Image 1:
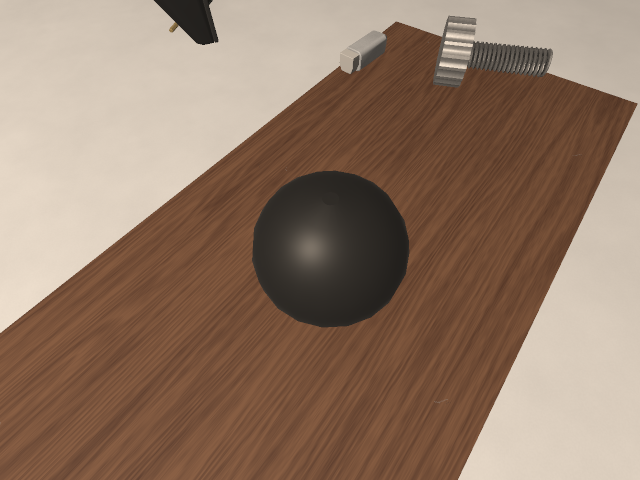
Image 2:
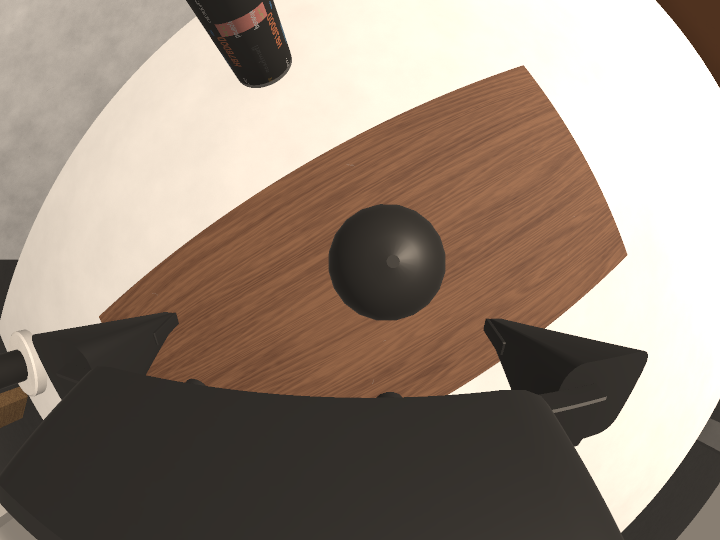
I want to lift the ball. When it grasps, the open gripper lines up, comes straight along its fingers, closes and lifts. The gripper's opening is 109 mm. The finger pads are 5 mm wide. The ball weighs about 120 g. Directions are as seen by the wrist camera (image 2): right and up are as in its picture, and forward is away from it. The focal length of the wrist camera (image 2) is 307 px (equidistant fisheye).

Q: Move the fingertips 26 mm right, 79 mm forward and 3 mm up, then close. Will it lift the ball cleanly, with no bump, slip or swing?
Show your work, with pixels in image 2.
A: Open fingertips: (290, 294) and (472, 294)
Their height above the table: 50 mm
Way in: clear.
The fingers overlap it by 15 mm from their tips.
They meet a corner or a slope.
That's too steep for friction to hold.
Answer: No

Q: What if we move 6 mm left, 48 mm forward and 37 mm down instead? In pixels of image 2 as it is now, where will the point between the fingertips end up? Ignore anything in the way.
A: (324, 380)

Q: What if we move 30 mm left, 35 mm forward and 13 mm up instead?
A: (266, 280)

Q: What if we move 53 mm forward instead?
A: (335, 306)

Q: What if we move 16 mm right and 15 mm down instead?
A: (370, 370)
